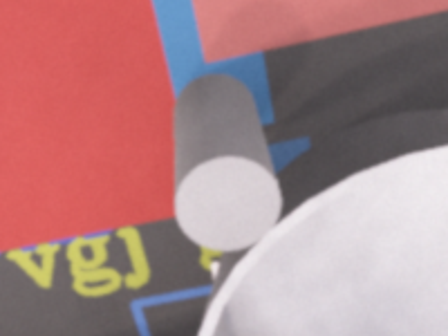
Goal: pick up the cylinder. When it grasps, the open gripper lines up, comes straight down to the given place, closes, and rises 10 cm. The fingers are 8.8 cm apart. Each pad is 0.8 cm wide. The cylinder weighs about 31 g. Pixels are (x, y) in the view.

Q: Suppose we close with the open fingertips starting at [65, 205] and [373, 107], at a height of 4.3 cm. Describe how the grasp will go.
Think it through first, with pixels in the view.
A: Way in: clear.
The fingers overlap it by 2.0 cm from their tips.
Width at the pads: 2.6 cm
Once gripped, the pads press on it head-on.
Weight: about 31 g
Center of mass: [220, 153], 0.4 cm horizontally from the middle of where it's gripped
The pads can hold that.
Answer: It's held firmly, and lifts cleanly.
